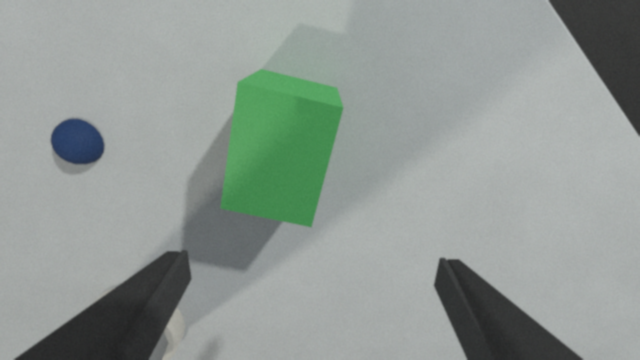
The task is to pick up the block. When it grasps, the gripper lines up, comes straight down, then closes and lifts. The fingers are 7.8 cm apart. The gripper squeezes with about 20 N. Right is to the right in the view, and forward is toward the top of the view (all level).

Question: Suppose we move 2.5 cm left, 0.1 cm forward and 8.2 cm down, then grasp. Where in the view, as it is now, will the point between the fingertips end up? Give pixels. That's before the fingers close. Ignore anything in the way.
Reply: (270, 169)

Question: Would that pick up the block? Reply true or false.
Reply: false

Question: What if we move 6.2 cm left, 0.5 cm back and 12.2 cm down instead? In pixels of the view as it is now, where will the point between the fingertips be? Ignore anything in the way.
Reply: (224, 155)

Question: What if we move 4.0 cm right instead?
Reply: (440, 268)

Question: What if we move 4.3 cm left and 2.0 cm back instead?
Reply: (188, 314)

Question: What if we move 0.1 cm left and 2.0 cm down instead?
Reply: (312, 233)

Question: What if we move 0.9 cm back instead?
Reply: (315, 290)

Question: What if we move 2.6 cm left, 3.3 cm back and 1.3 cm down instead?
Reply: (247, 315)

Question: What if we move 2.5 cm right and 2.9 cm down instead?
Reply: (377, 221)

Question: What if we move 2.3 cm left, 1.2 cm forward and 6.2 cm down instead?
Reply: (268, 162)
